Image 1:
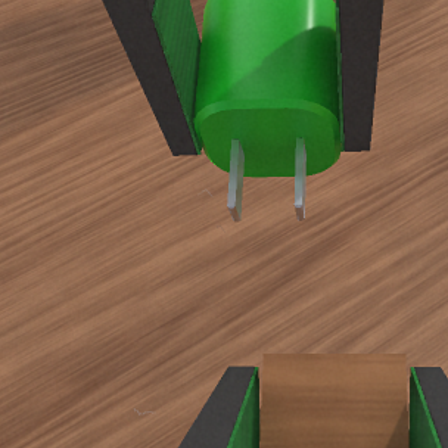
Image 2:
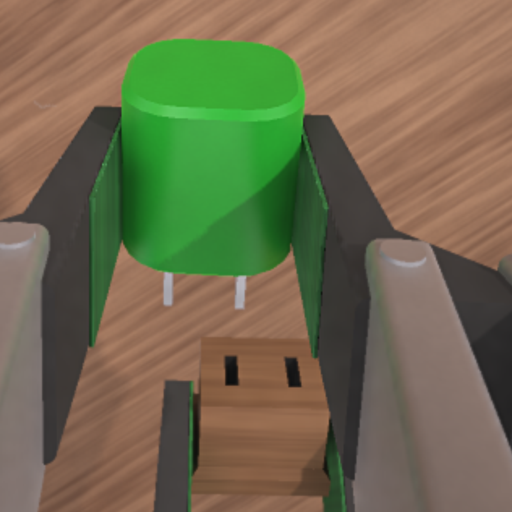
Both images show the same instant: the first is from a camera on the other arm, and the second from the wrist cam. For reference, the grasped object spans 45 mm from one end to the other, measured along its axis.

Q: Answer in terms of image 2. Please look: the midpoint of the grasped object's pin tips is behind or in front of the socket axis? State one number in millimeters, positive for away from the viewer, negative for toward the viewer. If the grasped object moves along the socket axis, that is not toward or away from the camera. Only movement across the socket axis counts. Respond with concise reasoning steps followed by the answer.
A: Image 2: tip at (204, 295), socket at (262, 370)
Image 1: tip at (266, 214), socket at (334, 365)
Let g be the gap along the axis, d the offset away from image 2's camera, and s the offset to the right in image 2
s ≈ -12.1 mm
In image 2 it looks 10.7 mm out along the axis: 0.68 g + 0.73 d + 0.04 s = 10.7
In image 1 it looks 28.7 mm out along the axis: 0.97 g - 0.23 d + 0.02 s = 28.7
Solving: g = 27.4 mm, d = -10.2 mm
Answer: -10.2
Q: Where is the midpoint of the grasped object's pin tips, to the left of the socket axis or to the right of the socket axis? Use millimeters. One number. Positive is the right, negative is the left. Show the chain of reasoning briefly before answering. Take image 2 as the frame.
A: Tip at (204, 295), socket at (262, 370)
Gap along the axis ≈ 27.4 mm
Pushed straight in, it lands at (199, 407)
Its miss has a component of 60.6 px to the left
Scale that way ≈ 5.01 px/mm
Offset = 60.6 / 5.01 = 12.1 mm
Answer: -12.1
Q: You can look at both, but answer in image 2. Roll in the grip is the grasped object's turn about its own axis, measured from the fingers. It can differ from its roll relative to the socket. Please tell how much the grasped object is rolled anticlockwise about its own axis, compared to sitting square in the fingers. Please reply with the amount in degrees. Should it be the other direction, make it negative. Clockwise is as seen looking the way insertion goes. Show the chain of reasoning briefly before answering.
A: Across its tip, its midline runs from (164, 293) to (243, 297)
Square in the fingers, that would run from (164, 293) to (243, 297)
So it's rolled about 0°
Answer: 0
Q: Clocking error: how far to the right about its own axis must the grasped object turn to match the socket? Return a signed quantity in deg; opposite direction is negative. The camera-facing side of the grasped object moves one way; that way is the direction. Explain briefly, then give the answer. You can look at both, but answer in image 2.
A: Across its tip, its midline runs from (164, 293) to (243, 297)
Matched to the socket, that would run from (164, 294) to (243, 296)
So it's rolled about 2° to the left
Answer: 2
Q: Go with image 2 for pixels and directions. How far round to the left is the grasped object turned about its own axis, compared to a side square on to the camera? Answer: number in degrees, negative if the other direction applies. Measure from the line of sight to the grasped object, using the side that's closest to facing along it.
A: 0
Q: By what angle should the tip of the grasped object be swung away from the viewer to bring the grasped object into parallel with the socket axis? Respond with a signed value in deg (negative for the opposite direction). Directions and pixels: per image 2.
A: 0
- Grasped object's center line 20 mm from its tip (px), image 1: (270, 126)
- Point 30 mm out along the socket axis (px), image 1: (334, 223)
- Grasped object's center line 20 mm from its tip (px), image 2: (208, 202)
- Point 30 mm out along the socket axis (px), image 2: (272, 252)
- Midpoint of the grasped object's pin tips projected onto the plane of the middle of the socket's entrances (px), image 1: (260, 353)
